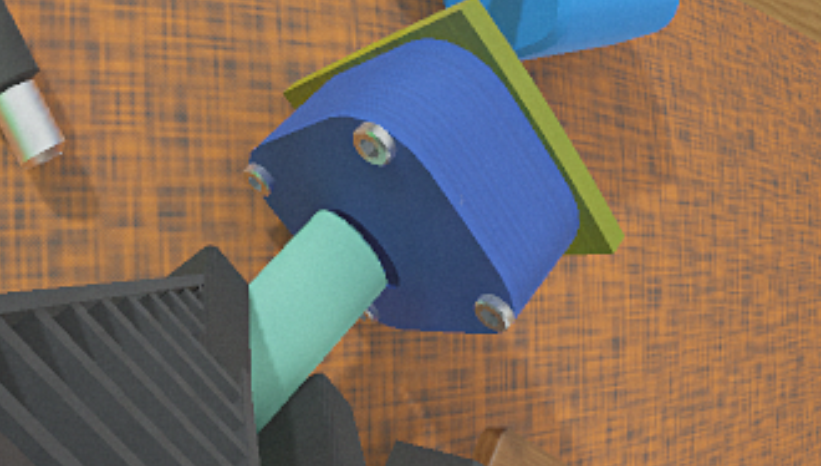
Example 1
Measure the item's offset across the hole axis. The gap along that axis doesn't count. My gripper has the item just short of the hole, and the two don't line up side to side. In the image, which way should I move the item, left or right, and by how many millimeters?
Right, 1.4 mm
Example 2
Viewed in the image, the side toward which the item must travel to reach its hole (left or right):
Right
